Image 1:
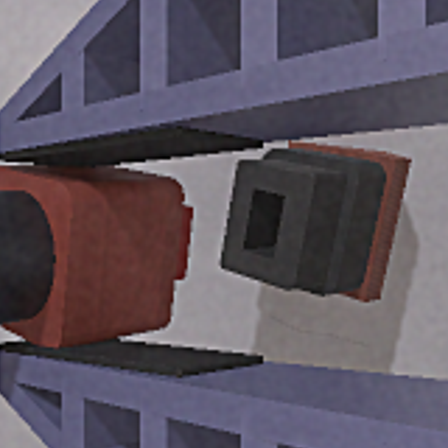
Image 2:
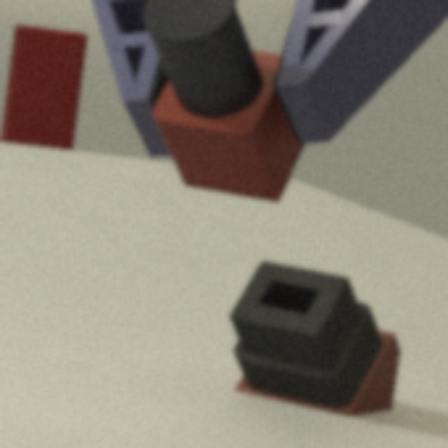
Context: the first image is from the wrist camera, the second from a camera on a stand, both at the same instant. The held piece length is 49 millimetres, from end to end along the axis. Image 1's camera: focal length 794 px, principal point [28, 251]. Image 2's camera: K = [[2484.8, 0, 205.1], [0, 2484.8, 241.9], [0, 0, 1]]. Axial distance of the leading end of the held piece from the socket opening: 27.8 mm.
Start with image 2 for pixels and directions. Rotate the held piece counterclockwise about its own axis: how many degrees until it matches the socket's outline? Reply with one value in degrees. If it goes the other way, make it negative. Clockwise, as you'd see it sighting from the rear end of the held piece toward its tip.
-2
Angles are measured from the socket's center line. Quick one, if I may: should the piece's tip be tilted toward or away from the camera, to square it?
Toward
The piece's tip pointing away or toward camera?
away
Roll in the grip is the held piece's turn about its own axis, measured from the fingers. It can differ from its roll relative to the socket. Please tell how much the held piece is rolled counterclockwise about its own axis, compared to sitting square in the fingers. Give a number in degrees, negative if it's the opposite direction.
-13
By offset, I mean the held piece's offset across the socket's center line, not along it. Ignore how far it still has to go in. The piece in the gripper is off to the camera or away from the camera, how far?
Away from the camera, 3 mm.
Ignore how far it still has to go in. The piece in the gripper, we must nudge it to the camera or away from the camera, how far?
To the camera, 3 mm.
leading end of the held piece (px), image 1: [175, 238]
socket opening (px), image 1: [263, 223]
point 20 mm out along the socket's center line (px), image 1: [189, 229]
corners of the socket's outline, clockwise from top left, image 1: [253, 188], [285, 195], [273, 259], [242, 250]
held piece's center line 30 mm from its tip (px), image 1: [8, 256]
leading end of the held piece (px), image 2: [260, 187]
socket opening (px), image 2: [288, 297]
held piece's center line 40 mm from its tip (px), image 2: [201, 43]
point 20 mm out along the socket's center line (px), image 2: [261, 229]
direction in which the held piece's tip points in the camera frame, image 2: [0.27, 0.61, 0.74]
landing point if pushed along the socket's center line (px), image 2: [297, 282]
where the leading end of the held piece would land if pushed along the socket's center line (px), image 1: [282, 229]
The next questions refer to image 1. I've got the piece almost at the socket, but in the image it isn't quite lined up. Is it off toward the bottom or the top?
bottom
